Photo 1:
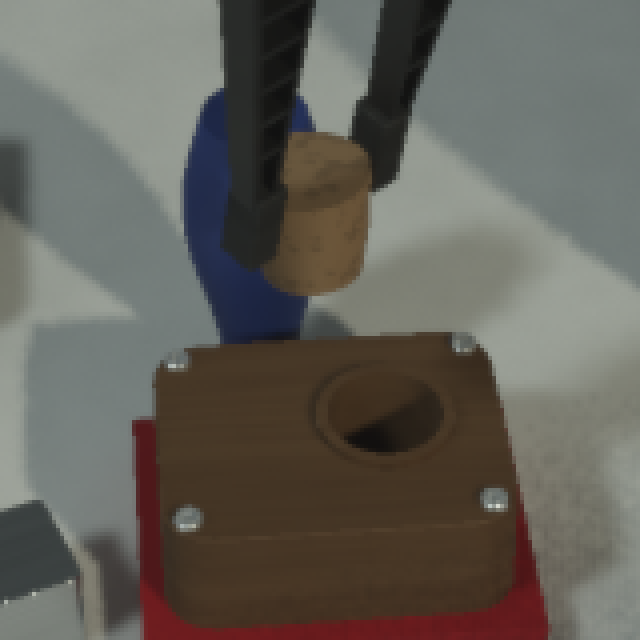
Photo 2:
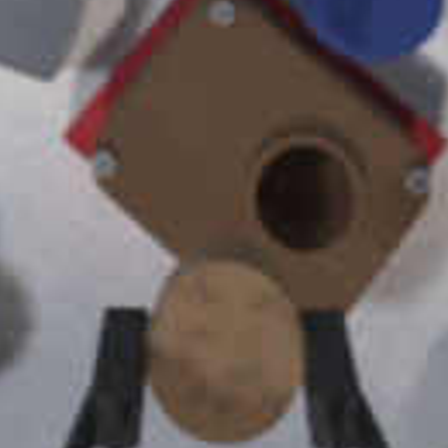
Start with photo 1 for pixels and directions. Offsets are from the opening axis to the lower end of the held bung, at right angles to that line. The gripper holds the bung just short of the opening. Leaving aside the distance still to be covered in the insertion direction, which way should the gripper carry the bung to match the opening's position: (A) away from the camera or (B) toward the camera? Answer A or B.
A
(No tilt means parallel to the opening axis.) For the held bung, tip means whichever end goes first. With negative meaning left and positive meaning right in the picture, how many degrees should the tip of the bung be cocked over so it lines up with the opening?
-4°
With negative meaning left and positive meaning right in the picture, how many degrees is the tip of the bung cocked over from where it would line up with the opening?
4°
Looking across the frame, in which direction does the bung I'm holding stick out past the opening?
To the left.
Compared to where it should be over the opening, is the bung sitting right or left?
left
